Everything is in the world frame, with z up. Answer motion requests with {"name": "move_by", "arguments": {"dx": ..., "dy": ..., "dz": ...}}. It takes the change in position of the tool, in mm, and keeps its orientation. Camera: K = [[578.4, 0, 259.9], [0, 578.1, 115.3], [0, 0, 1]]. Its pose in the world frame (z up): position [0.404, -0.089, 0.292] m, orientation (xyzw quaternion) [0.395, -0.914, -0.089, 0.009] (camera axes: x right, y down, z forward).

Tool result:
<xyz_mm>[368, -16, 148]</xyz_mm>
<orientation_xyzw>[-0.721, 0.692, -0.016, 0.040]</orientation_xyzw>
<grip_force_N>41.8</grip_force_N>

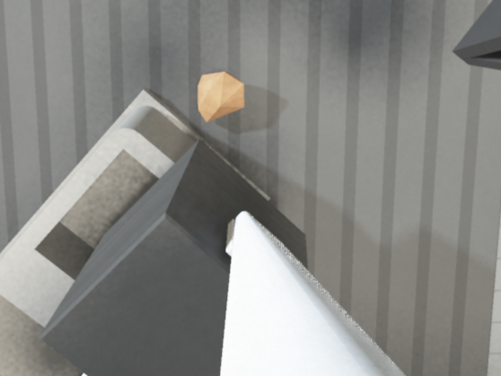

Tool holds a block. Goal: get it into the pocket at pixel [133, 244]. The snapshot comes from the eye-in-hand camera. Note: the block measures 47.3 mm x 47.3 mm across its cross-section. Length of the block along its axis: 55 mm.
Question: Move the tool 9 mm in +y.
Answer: {"name": "move_by", "arguments": {"dx": 0, "dy": 9, "dz": 0}}
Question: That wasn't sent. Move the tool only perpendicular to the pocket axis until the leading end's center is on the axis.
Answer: {"name": "move_by", "arguments": {"dx": 13, "dy": 22, "dz": 1}}
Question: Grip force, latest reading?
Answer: 41.8 N
